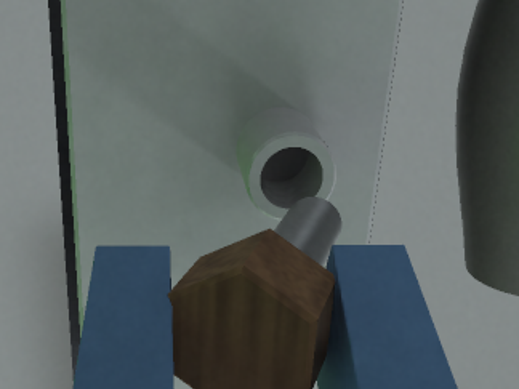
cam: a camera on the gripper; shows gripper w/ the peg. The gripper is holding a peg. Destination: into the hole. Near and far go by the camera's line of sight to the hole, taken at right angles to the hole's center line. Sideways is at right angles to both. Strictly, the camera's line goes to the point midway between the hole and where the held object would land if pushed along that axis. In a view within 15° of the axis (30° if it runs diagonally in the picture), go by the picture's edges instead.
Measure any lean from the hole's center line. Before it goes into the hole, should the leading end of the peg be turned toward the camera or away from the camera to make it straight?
toward
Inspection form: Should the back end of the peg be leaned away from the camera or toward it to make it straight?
The back end should be leaned 11° away from the camera.
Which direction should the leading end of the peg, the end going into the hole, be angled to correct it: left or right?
left
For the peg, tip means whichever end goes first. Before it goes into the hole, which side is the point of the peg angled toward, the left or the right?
It's angled toward the right.
